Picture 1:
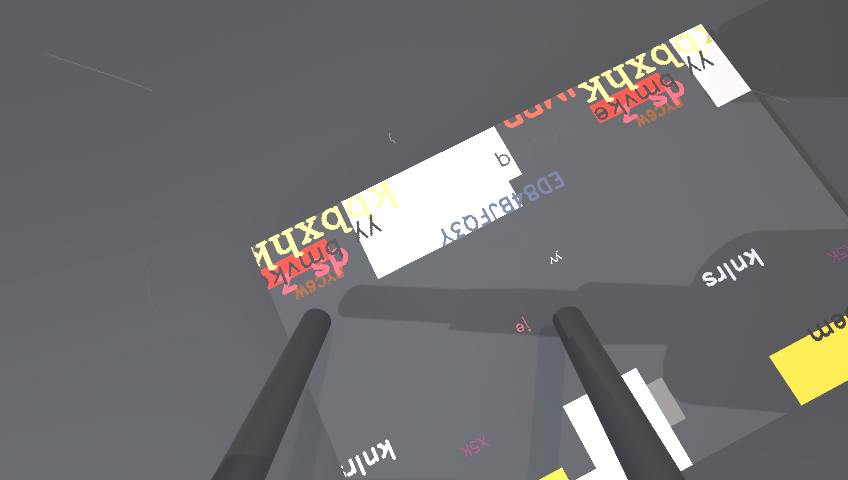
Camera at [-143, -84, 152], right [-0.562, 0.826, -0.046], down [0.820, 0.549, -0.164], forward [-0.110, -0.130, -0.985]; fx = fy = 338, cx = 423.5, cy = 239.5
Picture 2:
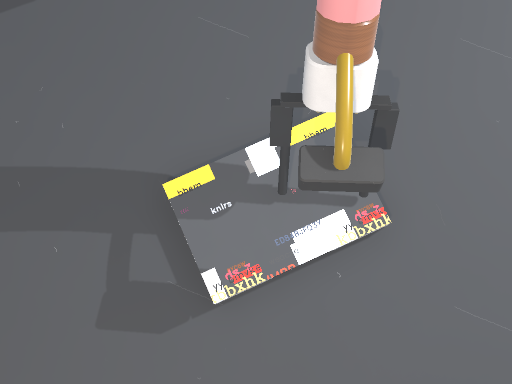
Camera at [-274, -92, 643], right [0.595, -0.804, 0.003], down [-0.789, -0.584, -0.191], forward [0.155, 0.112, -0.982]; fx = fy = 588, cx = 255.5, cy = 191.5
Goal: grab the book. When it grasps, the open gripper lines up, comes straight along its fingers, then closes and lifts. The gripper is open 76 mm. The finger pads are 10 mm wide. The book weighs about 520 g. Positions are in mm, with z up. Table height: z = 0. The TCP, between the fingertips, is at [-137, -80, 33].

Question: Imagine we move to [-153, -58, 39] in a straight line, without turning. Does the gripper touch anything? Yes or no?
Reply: No
